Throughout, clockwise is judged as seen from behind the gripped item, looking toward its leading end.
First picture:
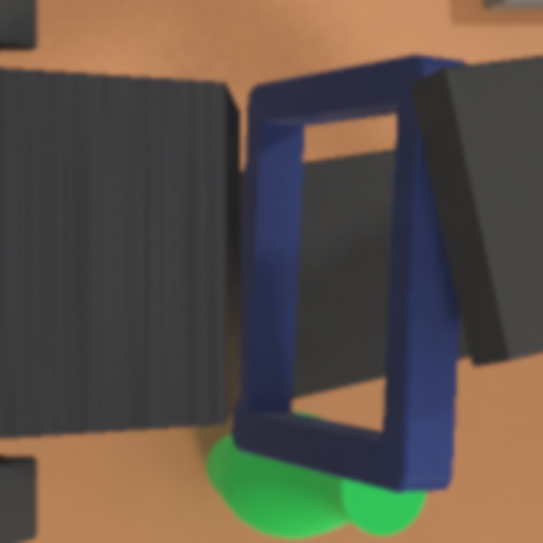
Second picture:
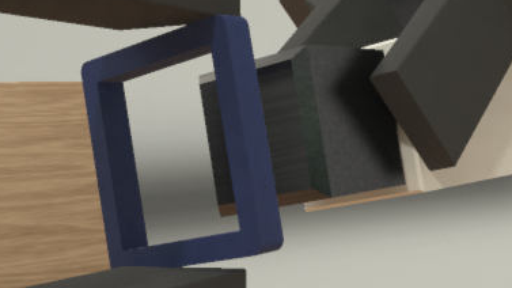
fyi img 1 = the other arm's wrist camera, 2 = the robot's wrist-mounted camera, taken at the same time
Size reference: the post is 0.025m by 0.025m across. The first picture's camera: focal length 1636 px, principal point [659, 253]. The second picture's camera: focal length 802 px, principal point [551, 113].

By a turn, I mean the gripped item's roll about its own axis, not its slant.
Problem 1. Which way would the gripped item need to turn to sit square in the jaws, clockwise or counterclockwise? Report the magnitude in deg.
clockwise, 8°
